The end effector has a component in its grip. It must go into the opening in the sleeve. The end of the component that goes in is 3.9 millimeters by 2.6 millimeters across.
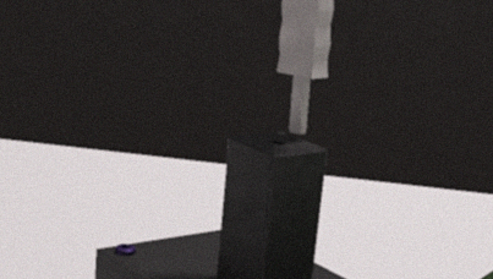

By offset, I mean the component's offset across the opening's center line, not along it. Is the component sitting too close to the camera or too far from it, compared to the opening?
Too far
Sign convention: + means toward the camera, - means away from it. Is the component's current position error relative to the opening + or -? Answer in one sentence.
The error is -.
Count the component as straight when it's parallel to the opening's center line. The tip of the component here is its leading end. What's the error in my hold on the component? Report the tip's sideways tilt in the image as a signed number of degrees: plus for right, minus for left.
2°
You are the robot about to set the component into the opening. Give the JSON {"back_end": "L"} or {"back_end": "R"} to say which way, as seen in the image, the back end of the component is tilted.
{"back_end": "L"}
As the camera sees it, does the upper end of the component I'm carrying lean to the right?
No
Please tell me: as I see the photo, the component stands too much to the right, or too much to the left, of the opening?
Too much to the right
